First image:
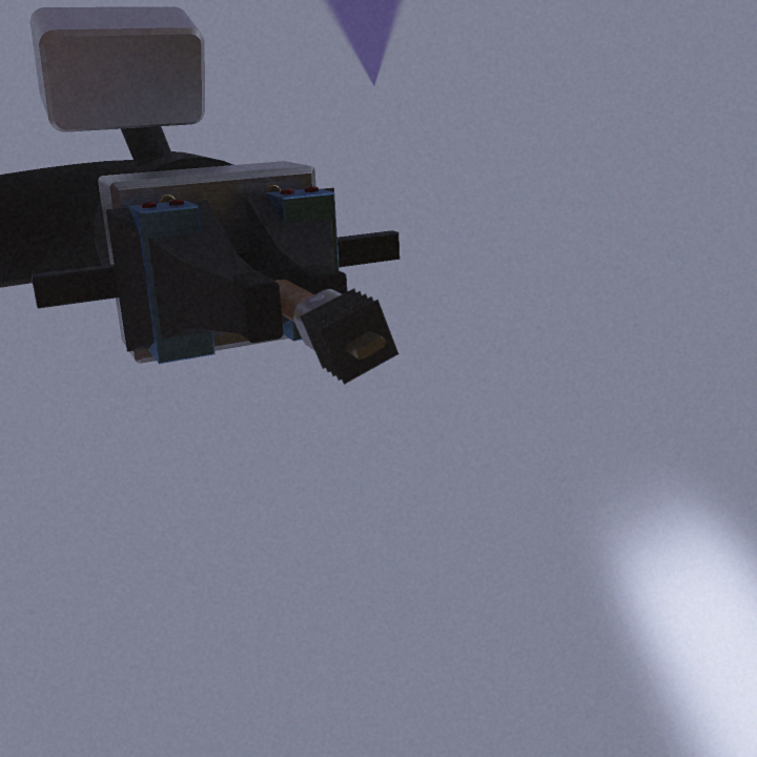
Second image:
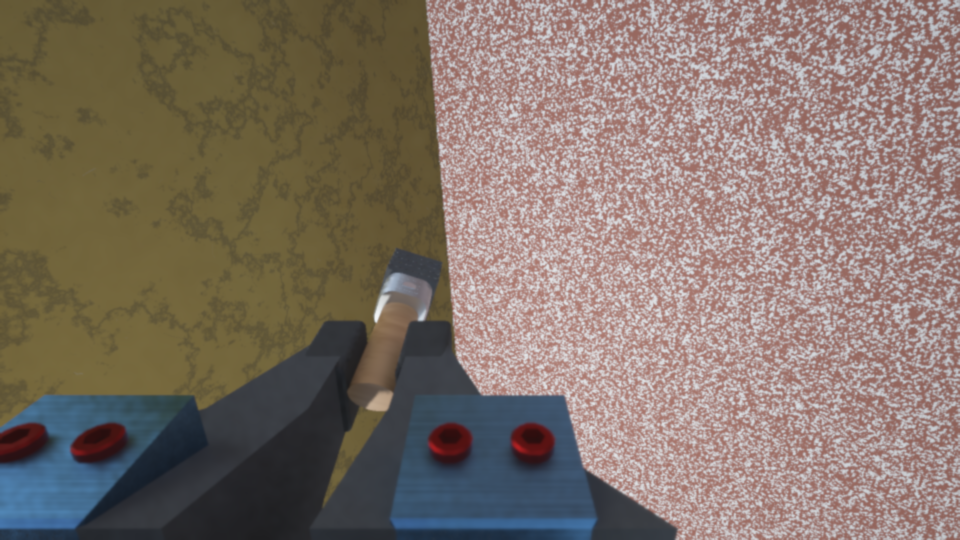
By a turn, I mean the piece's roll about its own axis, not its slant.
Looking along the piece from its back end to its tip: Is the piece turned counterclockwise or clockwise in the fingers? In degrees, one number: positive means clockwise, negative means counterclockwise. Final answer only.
18.9
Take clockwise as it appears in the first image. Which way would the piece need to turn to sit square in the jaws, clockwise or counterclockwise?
clockwise
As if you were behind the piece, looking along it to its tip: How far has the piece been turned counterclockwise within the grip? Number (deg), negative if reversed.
-18.9
